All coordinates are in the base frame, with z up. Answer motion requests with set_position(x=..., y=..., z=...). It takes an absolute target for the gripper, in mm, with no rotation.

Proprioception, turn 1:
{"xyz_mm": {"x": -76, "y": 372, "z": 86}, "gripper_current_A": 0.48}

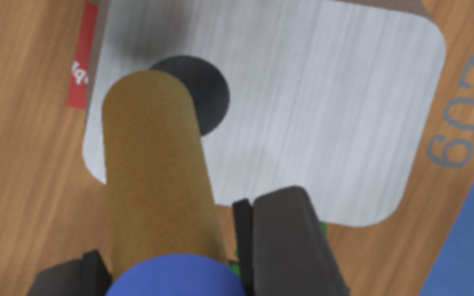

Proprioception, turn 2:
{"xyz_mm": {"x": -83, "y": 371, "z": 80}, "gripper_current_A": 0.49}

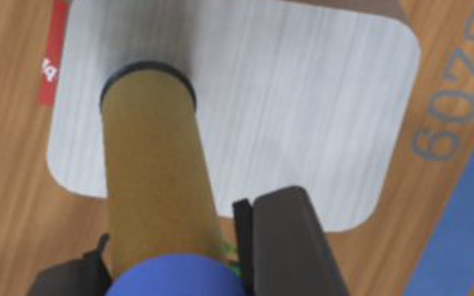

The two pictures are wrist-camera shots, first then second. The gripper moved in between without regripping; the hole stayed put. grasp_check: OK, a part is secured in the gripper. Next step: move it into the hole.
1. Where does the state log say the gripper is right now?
{"x": -83, "y": 371, "z": 80}
